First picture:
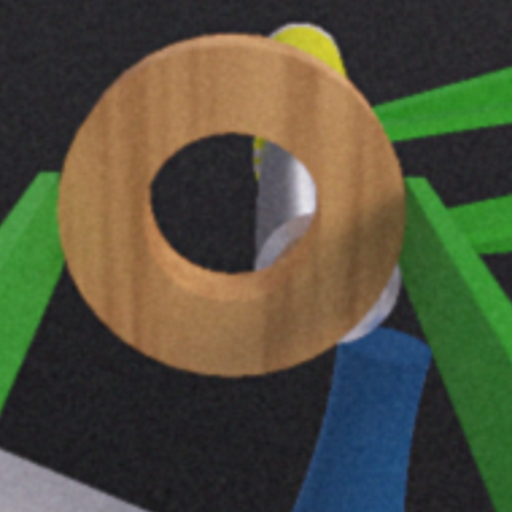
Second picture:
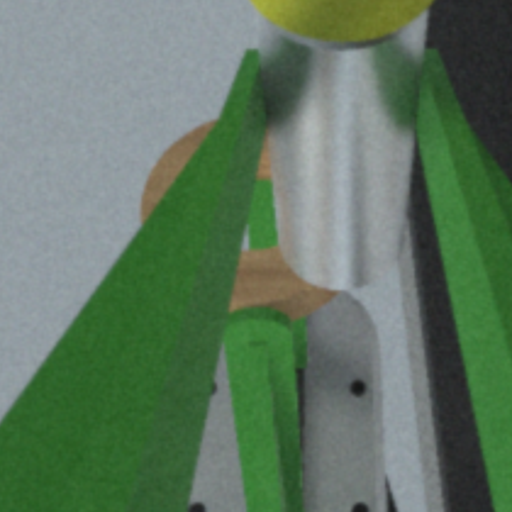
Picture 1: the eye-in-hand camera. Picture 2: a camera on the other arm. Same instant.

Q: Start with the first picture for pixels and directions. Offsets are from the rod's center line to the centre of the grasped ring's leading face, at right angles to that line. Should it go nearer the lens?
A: No

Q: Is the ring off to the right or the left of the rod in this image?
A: The left

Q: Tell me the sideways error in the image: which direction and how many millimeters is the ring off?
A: Left, 12.3 mm

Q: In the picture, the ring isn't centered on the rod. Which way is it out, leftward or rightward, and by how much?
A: Leftward, 12.3 mm
